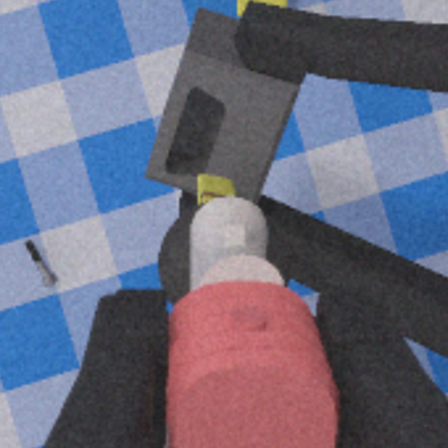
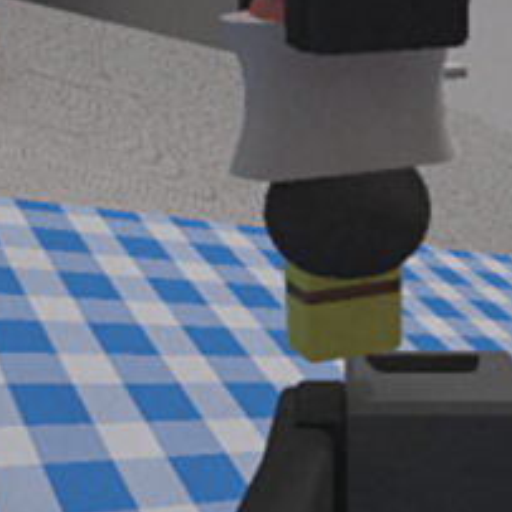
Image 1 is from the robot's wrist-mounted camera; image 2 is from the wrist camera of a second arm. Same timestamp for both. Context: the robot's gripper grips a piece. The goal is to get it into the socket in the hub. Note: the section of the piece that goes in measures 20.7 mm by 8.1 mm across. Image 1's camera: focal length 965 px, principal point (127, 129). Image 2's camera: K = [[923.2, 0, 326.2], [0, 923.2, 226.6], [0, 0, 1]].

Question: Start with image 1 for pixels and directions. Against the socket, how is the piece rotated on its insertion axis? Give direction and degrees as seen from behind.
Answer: Anticlockwise 18°
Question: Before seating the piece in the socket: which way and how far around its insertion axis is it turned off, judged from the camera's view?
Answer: counterclockwise 18°
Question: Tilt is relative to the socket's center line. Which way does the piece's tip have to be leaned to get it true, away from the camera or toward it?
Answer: Away
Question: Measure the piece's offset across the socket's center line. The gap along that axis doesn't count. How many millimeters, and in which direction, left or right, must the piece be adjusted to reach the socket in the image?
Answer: 6.6 mm, left
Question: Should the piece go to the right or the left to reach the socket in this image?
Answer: The left
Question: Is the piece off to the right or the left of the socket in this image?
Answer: The right
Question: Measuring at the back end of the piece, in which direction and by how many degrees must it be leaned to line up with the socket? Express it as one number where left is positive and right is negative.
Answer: +6°
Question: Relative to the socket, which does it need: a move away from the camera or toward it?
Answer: toward
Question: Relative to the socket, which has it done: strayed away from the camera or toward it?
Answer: away
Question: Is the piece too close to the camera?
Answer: No.
